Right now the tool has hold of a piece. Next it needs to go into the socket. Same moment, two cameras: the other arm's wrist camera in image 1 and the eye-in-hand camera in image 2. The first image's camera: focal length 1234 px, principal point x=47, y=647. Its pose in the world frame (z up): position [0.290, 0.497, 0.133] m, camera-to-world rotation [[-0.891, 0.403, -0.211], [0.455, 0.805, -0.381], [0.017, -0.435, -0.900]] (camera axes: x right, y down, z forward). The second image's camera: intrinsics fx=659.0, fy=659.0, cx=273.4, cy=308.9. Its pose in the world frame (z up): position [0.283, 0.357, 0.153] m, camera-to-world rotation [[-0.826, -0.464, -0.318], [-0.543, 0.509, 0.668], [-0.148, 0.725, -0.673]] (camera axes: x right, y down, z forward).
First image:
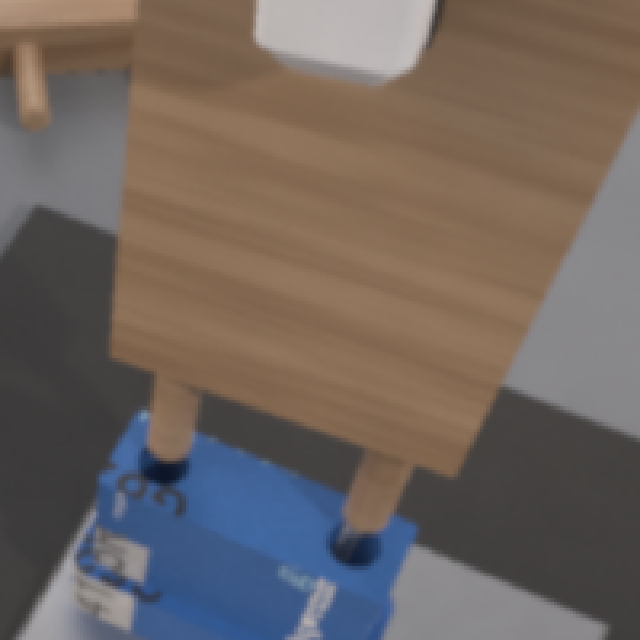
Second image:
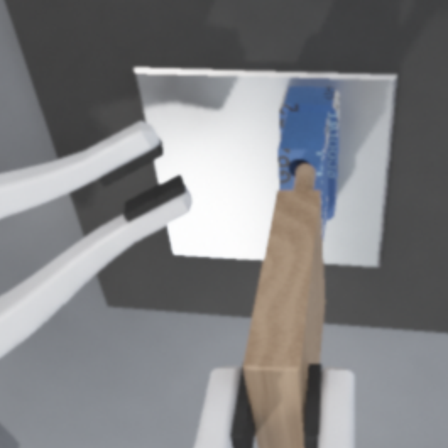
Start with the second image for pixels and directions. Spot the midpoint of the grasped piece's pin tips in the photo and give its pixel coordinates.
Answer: x=308, y=208

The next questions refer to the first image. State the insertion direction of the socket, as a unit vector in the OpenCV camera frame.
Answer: [-0.02, 0.43, 0.90]

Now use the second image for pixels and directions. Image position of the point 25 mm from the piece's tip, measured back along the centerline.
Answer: x=298, y=278

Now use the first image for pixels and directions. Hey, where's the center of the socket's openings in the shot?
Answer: x=257, y=503

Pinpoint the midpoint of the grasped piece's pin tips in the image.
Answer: x=265, y=481

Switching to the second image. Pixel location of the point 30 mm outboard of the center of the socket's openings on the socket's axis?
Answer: x=283, y=293

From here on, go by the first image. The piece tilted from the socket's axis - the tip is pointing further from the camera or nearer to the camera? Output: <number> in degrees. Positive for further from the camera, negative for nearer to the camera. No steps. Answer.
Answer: -2

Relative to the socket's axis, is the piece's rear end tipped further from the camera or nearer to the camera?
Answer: further

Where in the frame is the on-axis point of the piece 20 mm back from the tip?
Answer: x=302, y=346

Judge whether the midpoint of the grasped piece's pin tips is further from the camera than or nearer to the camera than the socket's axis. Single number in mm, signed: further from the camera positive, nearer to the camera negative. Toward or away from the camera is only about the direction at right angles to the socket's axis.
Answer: 2

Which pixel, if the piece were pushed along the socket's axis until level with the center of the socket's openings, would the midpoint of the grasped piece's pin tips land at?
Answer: x=263, y=488

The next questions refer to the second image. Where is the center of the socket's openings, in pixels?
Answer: x=300, y=205

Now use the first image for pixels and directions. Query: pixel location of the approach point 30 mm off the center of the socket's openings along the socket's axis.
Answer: x=321, y=300

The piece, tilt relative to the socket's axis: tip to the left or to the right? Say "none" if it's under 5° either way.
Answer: none

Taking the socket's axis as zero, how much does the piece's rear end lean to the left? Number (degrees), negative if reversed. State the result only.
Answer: 1

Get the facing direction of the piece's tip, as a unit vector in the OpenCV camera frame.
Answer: [-0.01, 0.47, 0.88]

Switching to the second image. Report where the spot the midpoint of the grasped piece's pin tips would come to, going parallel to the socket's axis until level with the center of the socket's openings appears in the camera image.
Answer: x=308, y=205

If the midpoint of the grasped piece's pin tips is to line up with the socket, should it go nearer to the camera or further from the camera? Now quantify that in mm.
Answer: 0 mm
